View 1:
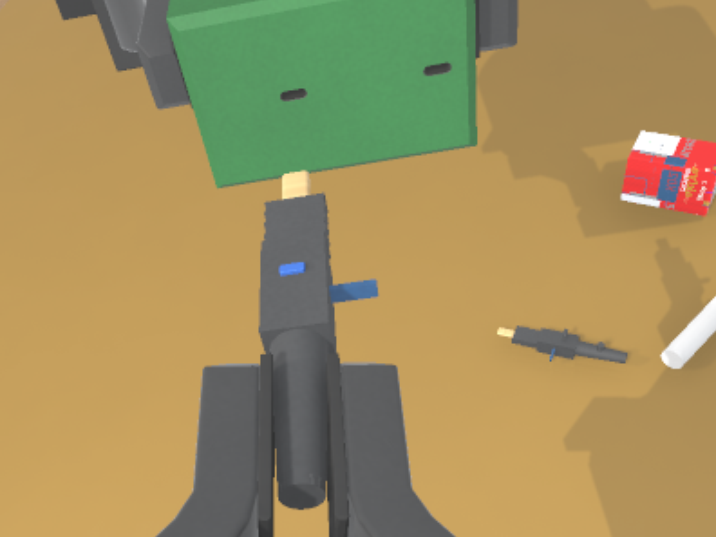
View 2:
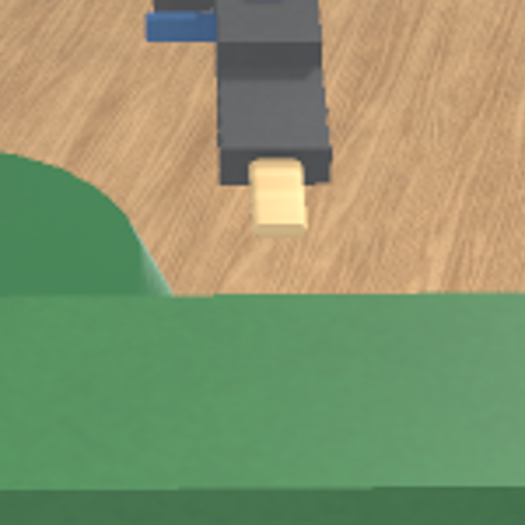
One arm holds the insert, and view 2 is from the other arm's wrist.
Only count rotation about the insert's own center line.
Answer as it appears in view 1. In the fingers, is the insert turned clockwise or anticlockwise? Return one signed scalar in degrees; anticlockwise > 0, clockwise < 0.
10

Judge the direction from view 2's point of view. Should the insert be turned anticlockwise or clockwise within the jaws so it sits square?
Anticlockwise

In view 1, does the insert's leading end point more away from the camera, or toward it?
Away

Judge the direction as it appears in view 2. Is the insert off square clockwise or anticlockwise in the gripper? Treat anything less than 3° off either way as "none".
Clockwise
